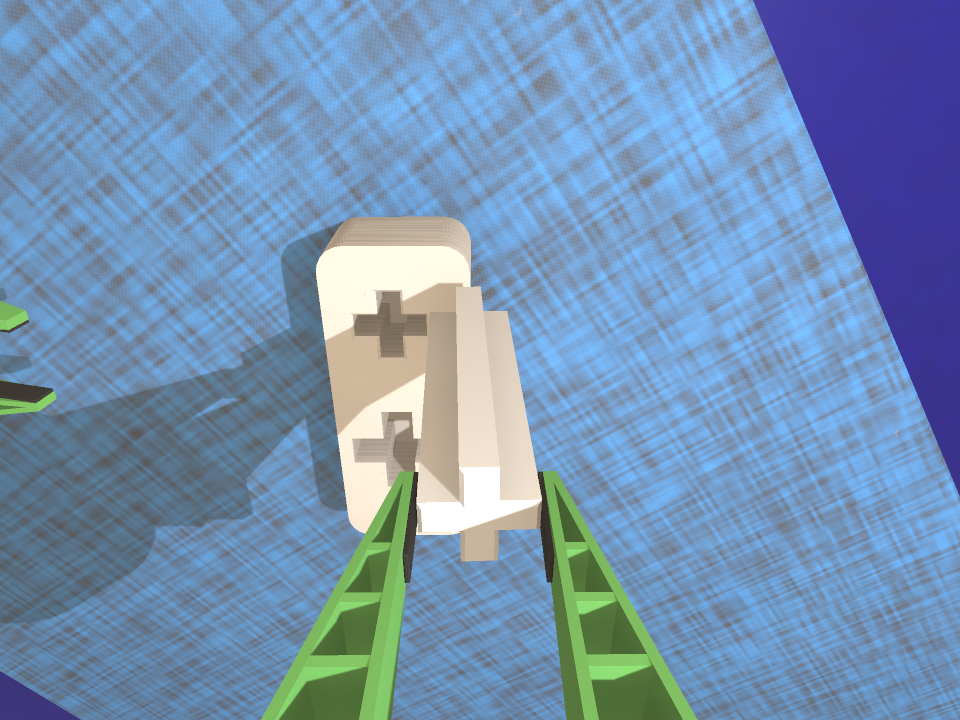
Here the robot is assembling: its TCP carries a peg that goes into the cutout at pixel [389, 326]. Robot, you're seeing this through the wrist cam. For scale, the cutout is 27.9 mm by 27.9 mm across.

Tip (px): [468, 321]

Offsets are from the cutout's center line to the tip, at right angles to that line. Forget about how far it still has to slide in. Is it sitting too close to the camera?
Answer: Yes

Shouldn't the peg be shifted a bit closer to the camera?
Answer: No
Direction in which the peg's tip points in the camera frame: [-0.04, -0.49, 0.87]
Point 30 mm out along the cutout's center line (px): [379, 365]
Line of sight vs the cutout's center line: 27°
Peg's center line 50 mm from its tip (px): [472, 395]

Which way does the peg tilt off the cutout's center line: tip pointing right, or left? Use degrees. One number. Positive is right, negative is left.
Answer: -2

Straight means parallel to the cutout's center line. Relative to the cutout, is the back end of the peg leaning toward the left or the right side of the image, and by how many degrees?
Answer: Toward the right side, 2 degrees

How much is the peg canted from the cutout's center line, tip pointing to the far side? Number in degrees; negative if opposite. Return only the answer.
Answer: 0
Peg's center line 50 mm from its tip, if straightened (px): [466, 395]
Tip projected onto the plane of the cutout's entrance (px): [468, 309]

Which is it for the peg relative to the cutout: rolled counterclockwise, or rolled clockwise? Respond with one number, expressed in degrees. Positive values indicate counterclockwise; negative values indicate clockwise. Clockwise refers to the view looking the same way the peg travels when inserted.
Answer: 0
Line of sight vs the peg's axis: 26°
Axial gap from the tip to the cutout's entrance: 1.06 cm
